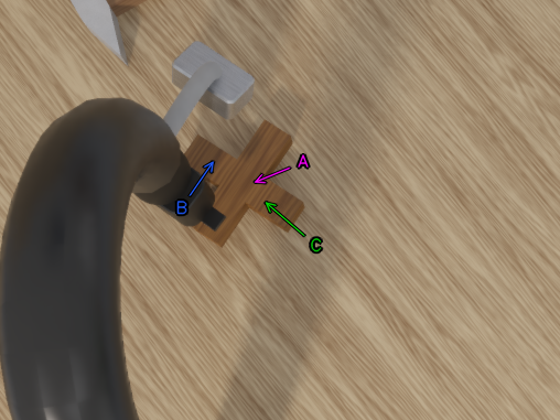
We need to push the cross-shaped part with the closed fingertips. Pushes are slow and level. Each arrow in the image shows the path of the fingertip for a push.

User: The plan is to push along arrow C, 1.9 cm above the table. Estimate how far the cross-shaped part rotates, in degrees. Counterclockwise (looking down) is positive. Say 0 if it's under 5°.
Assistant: 0
